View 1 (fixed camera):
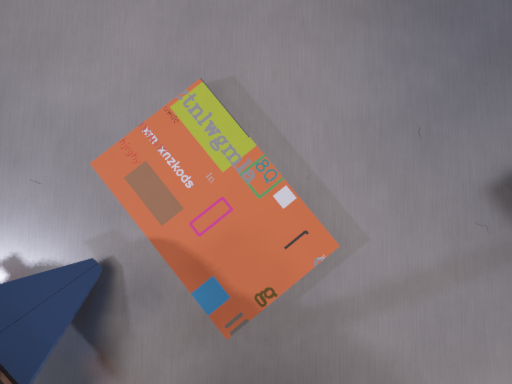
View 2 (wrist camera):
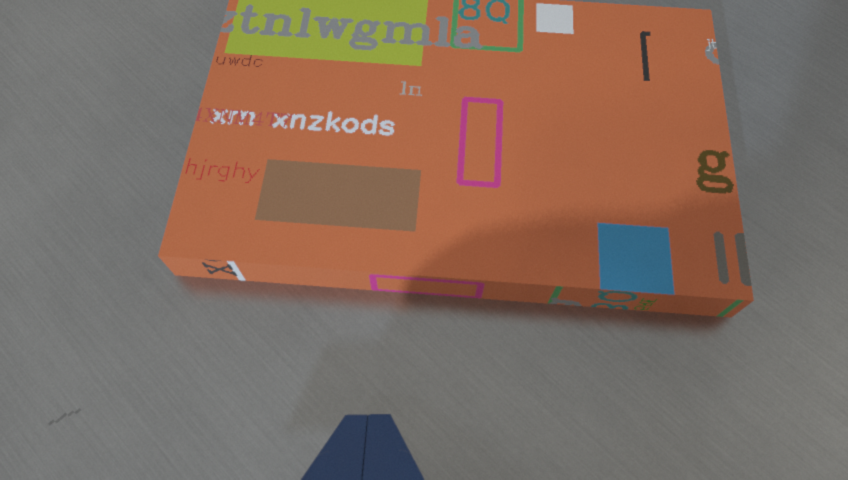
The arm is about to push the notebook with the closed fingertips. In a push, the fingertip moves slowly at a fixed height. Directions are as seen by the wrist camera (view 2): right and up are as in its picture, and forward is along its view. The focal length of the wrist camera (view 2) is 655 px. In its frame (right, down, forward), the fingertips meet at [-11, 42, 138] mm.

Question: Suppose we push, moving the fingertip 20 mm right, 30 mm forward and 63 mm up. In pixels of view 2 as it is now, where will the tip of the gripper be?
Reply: [458, 158]

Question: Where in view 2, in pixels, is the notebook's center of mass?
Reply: [461, 133]

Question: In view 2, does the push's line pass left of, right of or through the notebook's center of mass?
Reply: Through it

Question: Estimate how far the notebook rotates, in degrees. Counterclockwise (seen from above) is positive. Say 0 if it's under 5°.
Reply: 0
